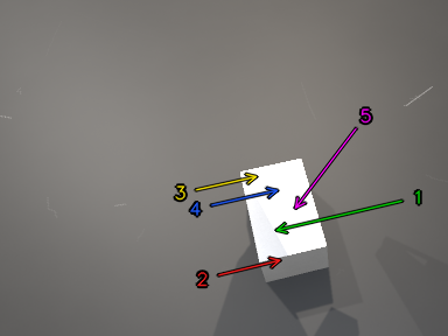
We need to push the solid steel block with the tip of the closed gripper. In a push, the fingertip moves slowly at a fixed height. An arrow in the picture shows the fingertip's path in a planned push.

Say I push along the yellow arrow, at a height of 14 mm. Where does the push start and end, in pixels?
From (196, 189) to (256, 176)

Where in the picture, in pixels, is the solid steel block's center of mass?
(284, 219)

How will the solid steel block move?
It slides, and turns clockwise by about 20° (seen from above).
